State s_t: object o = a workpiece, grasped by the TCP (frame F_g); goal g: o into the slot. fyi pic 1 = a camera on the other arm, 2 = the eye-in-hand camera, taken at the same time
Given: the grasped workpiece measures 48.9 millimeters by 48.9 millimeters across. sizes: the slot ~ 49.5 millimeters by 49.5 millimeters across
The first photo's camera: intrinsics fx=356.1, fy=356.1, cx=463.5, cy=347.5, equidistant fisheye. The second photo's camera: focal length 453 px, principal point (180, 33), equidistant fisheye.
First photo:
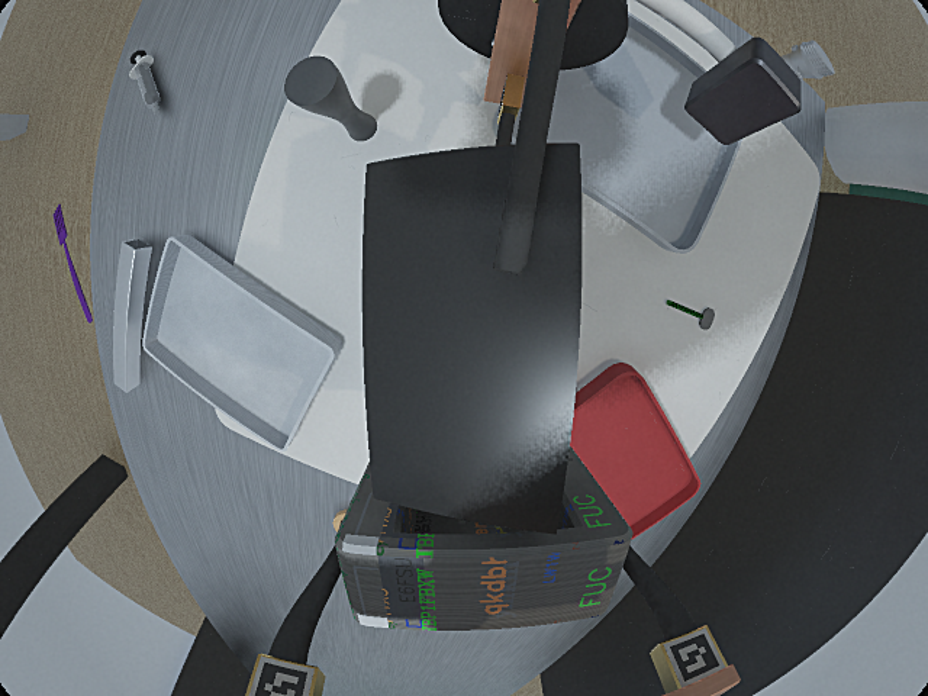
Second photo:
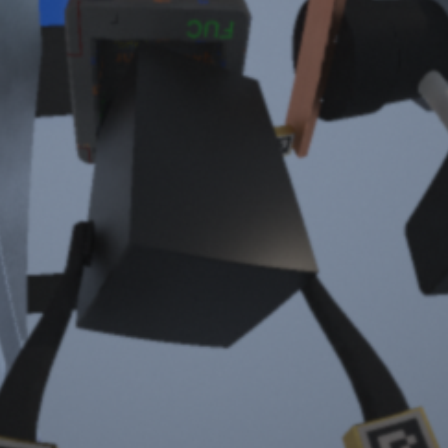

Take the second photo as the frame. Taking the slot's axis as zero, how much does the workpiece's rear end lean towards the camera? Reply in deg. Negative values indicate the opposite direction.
0
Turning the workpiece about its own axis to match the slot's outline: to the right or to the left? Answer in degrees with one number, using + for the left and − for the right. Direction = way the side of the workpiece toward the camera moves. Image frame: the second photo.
20
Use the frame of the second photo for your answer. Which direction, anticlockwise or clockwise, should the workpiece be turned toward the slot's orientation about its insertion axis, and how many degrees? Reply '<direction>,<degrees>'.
anticlockwise,20
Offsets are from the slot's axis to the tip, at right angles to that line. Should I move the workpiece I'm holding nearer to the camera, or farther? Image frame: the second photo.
I should move it nearer.
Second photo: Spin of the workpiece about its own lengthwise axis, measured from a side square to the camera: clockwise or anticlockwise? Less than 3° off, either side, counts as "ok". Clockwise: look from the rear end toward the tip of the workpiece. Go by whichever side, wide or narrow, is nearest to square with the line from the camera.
clockwise
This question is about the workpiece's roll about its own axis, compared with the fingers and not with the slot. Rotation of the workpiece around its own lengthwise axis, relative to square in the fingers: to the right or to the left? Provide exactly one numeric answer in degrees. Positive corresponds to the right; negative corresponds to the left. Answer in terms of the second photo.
20
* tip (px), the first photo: (483, 475)
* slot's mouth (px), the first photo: (482, 484)
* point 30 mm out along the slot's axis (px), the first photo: (485, 400)
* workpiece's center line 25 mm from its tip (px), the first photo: (486, 399)
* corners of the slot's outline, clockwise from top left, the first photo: (415, 452), (538, 451), (576, 523), (399, 529)
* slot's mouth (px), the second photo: (157, 95)
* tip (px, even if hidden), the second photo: (175, 108)
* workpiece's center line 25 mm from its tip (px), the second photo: (178, 151)
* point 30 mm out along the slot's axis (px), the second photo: (158, 145)
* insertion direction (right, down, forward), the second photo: [-0.05, -0.48, 0.88]
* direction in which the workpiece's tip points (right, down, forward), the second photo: [-0.05, -0.48, 0.88]
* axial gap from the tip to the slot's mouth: 8 mm
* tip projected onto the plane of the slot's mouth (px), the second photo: (174, 97)
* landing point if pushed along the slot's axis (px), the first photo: (482, 496)
